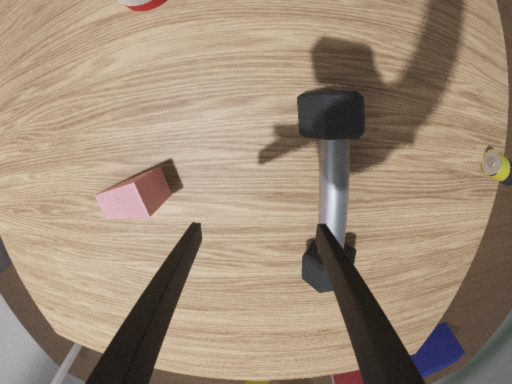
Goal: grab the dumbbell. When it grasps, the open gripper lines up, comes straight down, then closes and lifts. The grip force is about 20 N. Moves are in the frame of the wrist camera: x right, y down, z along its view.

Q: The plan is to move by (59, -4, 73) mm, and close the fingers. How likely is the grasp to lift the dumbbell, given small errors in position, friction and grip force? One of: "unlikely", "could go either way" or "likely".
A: could go either way

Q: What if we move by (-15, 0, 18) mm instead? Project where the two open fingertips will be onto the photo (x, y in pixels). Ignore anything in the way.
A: (184, 224) and (281, 226)

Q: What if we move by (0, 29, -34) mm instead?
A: (185, 323) and (333, 324)
